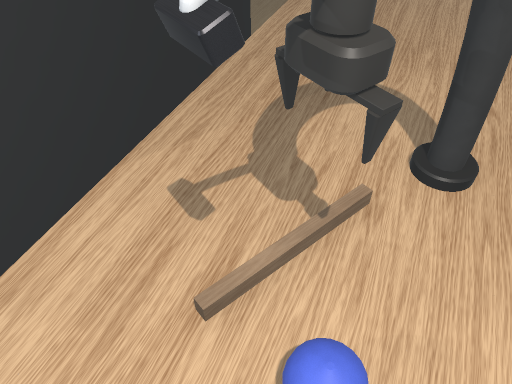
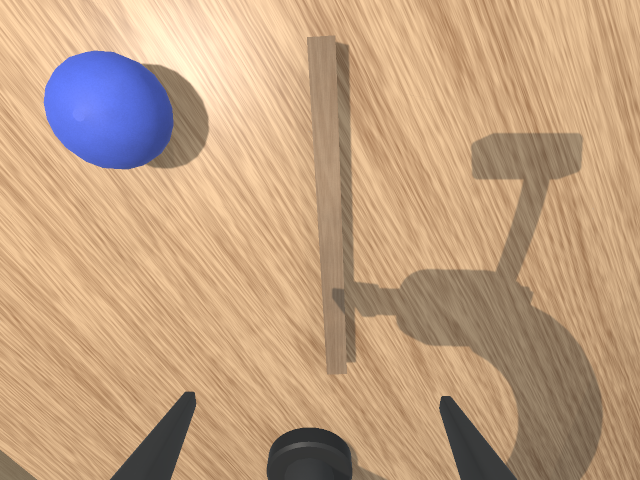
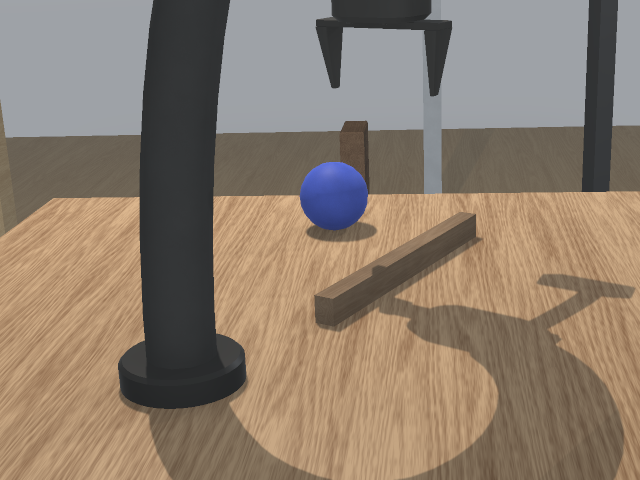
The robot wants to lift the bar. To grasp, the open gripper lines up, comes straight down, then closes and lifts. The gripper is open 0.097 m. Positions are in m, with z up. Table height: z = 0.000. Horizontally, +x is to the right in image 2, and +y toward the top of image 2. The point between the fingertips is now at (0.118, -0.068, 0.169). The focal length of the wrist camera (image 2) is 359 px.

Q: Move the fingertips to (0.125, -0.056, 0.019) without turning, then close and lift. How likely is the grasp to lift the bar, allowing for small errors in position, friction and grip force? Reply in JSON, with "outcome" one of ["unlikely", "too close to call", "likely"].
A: {"outcome": "likely"}

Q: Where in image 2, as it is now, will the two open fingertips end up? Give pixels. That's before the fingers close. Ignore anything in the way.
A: (266, 237) and (391, 239)

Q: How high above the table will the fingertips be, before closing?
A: 0.019 m
